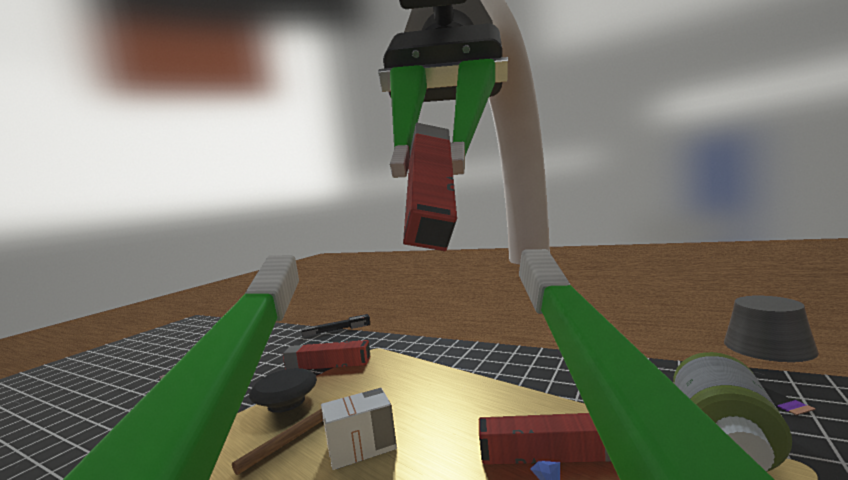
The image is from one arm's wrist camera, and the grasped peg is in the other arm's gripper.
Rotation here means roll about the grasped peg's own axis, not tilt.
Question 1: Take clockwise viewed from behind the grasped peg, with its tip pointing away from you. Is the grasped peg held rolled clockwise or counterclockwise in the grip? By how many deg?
counterclockwise, 19 degrees
